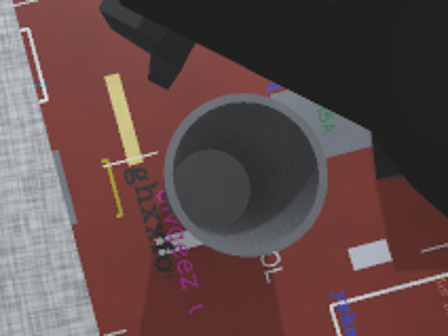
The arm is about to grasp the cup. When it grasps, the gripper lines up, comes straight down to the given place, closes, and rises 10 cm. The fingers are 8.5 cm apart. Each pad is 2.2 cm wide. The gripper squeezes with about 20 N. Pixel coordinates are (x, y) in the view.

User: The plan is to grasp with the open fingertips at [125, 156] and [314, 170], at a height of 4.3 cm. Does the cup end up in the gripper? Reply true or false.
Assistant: true
